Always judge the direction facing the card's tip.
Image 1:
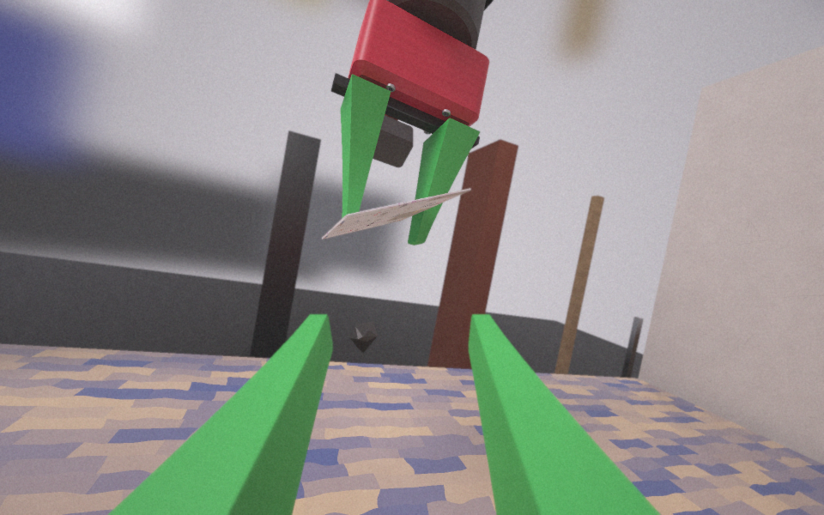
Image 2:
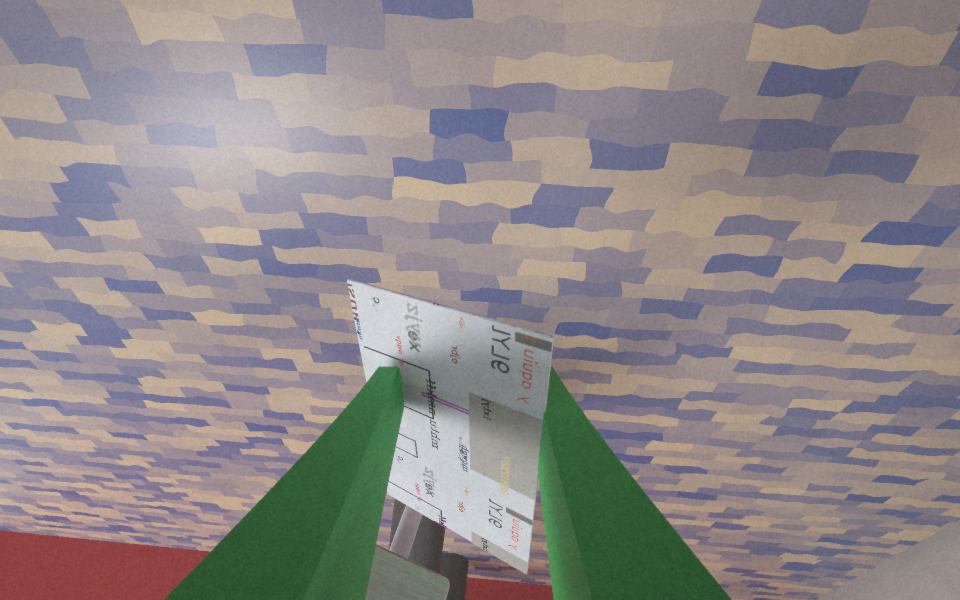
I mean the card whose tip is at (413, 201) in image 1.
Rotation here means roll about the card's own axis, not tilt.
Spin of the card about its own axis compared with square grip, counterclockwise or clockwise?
Counterclockwise
